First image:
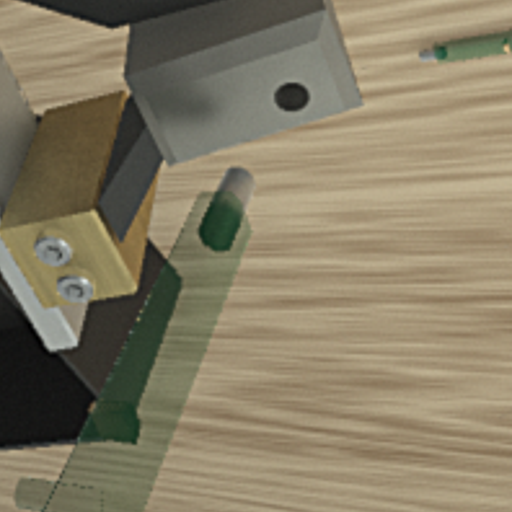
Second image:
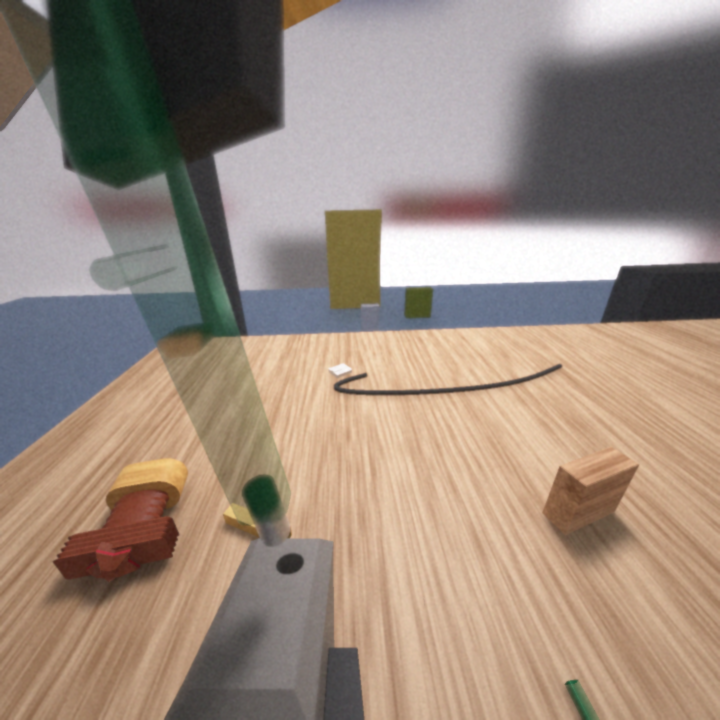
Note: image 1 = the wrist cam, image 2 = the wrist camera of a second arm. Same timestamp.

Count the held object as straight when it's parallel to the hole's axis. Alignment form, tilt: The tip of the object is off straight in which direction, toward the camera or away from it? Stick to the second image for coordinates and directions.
The tip is off straight by 17.2° away from the camera.
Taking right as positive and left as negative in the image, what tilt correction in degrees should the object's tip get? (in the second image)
-12.3°
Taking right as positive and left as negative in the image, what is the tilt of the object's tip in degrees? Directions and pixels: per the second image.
12.3°
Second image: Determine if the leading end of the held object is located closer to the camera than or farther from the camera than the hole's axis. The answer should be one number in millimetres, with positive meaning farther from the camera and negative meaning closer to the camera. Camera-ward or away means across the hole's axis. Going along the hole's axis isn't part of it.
-7.1
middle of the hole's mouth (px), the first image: x=291, y=97
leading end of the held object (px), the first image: x=239, y=180
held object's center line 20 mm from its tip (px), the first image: x=170, y=338
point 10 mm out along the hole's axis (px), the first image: x=302, y=157
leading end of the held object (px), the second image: x=276, y=532
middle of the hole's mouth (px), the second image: x=290, y=563
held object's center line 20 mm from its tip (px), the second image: x=225, y=403
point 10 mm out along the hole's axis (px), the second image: x=288, y=502
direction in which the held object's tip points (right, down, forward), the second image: [0.14, 0.89, 0.44]
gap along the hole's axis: 10.4 mm
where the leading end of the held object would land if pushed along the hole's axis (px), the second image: x=278, y=606
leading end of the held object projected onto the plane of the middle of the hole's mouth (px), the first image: x=235, y=116
